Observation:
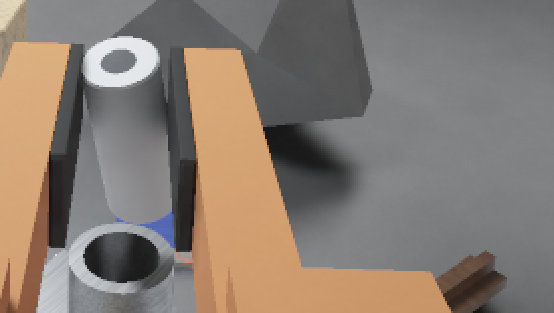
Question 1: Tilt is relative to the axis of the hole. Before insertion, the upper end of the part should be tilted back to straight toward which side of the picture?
Right

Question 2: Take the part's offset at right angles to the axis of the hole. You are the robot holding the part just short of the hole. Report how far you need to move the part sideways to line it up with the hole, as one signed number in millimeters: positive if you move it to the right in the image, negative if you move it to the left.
-3.6 mm

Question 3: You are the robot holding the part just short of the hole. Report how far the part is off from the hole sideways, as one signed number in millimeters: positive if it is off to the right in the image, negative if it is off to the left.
+3.6 mm

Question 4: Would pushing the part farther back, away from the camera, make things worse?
Yes

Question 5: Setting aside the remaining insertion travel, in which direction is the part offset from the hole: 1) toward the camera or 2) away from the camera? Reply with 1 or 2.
2

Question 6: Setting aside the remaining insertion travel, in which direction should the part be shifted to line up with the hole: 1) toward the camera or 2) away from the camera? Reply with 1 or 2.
1

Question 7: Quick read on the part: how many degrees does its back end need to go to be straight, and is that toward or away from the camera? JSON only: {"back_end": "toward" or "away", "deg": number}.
{"back_end": "away", "deg": 14.5}

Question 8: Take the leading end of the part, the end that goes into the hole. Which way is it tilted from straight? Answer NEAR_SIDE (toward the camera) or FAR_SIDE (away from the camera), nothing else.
FAR_SIDE
